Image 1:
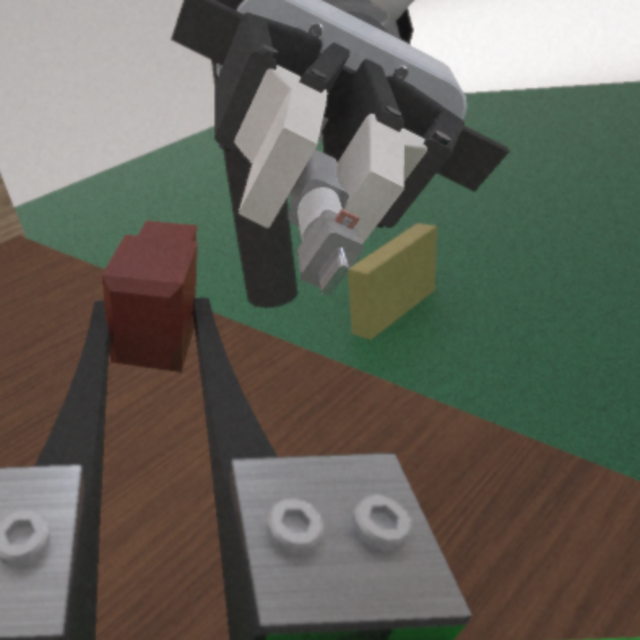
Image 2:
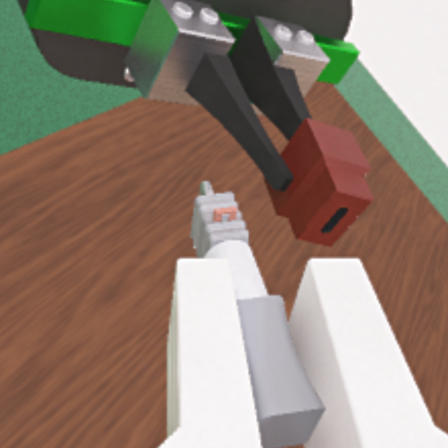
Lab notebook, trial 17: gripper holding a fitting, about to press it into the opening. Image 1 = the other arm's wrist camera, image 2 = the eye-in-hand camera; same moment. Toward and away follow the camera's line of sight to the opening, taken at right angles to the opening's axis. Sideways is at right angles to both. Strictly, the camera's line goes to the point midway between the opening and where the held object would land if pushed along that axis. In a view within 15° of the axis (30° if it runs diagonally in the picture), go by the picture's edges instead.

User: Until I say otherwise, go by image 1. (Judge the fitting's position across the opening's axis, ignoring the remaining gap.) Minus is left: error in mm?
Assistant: 31.3 mm
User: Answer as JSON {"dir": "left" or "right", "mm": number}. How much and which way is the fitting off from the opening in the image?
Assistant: {"dir": "right", "mm": 31.3}
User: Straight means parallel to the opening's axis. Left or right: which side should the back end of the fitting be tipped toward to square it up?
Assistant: Right
